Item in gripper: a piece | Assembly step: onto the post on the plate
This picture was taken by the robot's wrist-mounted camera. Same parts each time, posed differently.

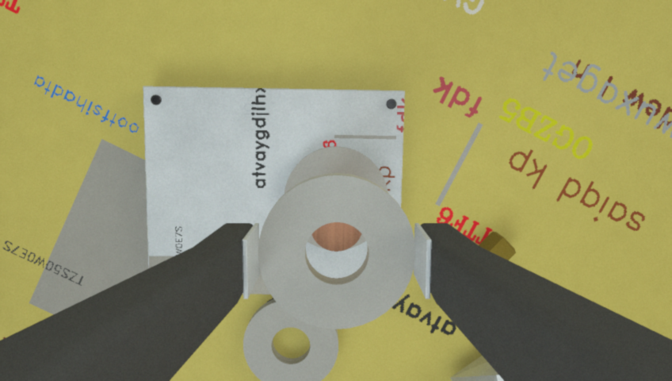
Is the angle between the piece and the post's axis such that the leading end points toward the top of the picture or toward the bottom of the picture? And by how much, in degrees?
0°

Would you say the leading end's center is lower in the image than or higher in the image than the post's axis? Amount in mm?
3.1 mm lower

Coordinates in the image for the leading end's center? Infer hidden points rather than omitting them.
[336, 248]

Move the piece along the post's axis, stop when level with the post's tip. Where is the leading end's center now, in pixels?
[336, 235]

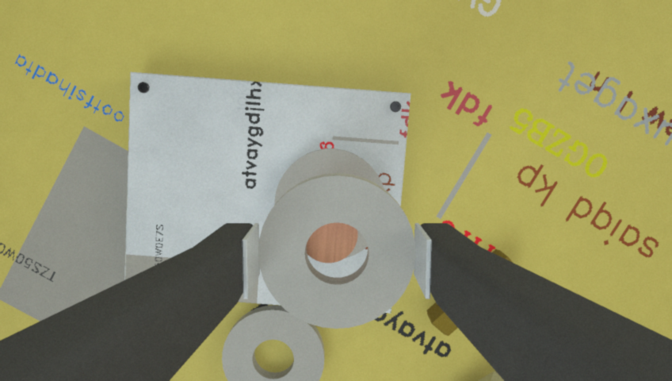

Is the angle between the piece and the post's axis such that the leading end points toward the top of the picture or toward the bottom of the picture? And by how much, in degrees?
2° up

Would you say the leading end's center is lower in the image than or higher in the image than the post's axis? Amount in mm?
3.6 mm lower

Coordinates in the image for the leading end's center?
[337, 247]

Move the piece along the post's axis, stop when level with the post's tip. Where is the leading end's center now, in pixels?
[337, 247]

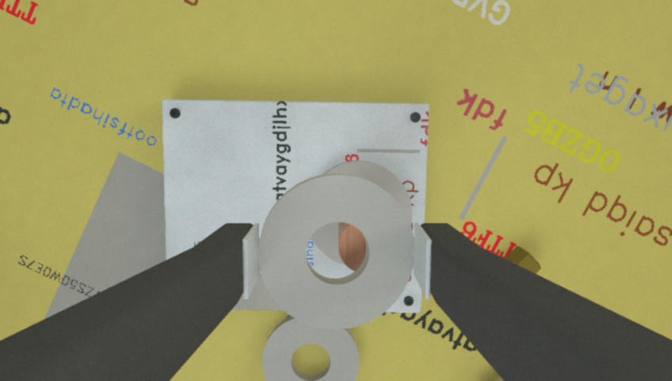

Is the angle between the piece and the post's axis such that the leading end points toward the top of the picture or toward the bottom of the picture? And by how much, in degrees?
1° down

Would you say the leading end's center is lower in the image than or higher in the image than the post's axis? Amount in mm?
2.4 mm higher

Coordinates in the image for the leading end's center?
[335, 248]

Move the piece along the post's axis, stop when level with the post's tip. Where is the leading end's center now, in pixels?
[335, 239]

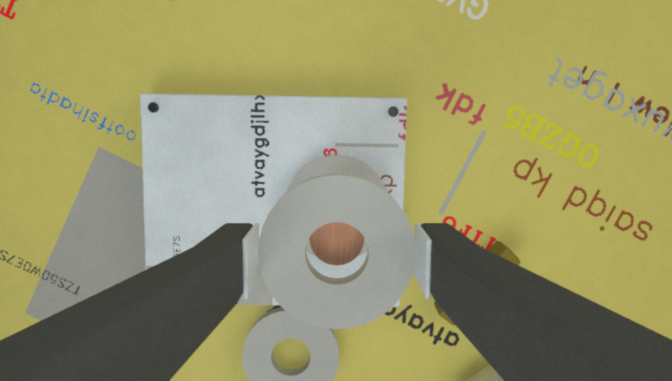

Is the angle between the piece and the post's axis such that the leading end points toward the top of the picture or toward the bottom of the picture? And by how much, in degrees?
0°

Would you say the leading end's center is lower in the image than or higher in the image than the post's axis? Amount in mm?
0.0 mm

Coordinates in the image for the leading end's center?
[336, 248]

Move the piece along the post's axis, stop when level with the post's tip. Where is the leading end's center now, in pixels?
[336, 238]

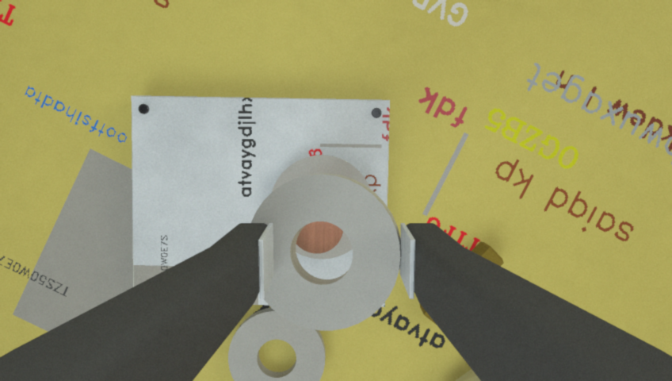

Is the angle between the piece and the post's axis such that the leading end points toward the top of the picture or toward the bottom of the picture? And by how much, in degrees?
0°

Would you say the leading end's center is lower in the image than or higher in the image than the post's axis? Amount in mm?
3.7 mm lower

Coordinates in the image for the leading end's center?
[325, 249]

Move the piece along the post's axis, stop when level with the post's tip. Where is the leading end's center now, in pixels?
[326, 239]

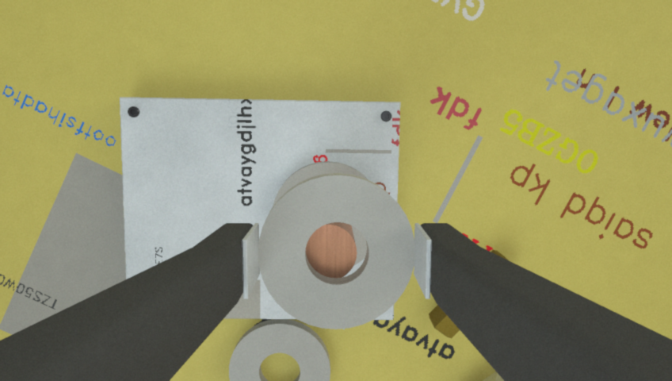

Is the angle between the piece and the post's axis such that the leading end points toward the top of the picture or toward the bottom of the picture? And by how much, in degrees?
0°

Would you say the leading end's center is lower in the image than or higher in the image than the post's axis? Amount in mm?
1.8 mm higher

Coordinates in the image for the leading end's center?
[336, 248]

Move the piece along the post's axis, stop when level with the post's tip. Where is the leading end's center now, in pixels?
[336, 246]

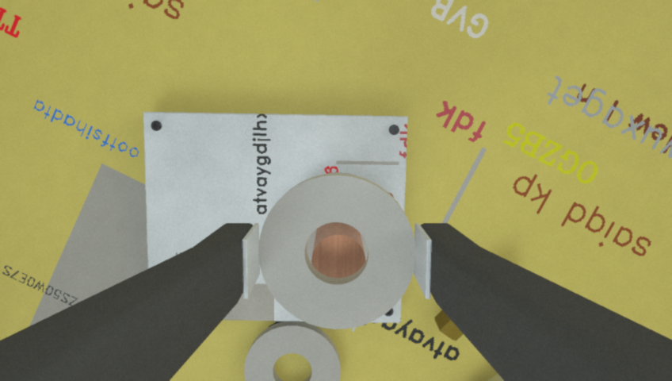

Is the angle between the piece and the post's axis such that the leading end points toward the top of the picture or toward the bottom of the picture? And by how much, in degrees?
0°

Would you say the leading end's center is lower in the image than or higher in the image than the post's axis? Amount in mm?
7.3 mm higher

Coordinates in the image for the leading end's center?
[337, 248]

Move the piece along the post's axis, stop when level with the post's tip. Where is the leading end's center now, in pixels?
[337, 238]

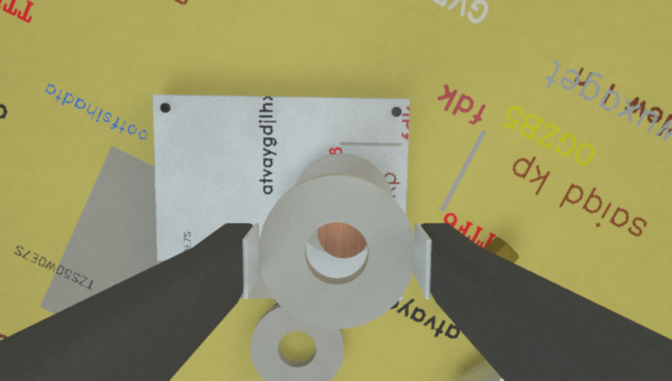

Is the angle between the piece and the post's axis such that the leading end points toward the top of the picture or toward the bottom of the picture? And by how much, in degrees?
0°

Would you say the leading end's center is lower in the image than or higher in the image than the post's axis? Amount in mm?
0.0 mm

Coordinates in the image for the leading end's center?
[336, 248]

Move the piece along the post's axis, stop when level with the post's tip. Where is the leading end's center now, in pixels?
[336, 232]
